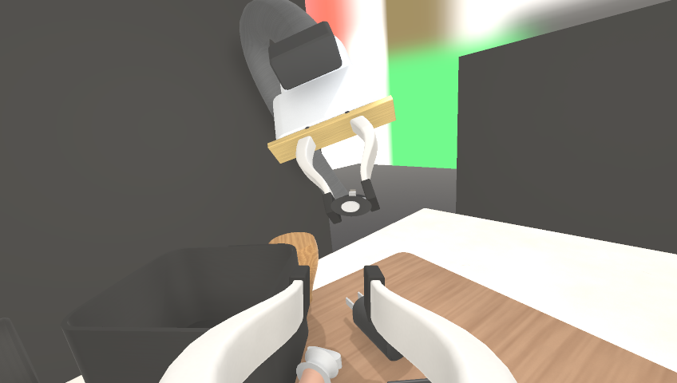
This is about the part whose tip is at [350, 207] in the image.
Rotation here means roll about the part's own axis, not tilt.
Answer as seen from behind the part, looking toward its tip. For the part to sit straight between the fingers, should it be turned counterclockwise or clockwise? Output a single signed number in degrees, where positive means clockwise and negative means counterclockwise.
18.9

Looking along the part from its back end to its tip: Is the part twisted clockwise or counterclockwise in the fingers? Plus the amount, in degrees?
Counterclockwise, 18.9 deg

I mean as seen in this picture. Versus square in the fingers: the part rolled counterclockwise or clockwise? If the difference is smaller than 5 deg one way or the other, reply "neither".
Clockwise

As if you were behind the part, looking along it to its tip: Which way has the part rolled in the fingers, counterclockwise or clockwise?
Counterclockwise
